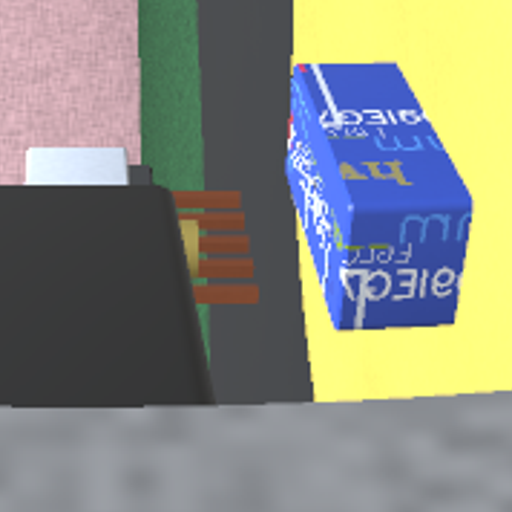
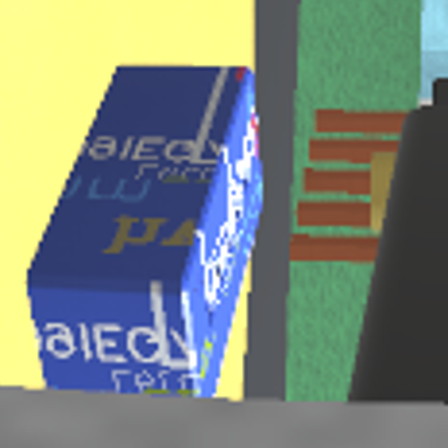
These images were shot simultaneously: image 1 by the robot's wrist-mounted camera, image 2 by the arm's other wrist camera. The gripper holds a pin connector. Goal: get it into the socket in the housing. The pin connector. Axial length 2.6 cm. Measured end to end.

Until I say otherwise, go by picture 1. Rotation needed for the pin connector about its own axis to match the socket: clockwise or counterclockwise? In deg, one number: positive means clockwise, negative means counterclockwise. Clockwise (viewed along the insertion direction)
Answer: -1
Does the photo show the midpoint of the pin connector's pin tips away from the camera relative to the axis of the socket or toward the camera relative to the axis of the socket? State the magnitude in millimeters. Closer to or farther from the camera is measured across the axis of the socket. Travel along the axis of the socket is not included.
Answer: 2.6 mm away
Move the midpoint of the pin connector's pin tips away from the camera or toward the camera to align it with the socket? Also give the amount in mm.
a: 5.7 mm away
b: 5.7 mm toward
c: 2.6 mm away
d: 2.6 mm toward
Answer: d
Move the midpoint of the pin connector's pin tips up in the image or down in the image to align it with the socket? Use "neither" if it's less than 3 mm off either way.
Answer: Up
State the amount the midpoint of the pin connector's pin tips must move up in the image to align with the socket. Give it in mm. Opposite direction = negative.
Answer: 6.4
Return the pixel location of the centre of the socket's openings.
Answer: (313, 187)
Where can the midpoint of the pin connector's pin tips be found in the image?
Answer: (248, 244)
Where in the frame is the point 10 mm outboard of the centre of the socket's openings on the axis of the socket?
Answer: (225, 188)
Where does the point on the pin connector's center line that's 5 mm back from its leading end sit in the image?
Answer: (204, 244)
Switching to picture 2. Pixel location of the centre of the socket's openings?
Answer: (229, 237)
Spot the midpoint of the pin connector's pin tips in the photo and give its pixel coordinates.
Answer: (303, 180)
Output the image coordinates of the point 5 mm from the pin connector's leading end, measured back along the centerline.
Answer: (361, 181)
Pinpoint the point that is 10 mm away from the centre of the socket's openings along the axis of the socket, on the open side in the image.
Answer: (341, 240)
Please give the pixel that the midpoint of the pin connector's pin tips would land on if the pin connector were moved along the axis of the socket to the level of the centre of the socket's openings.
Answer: (221, 178)
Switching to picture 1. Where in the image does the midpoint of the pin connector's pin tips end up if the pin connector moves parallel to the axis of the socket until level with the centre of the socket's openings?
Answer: (309, 242)
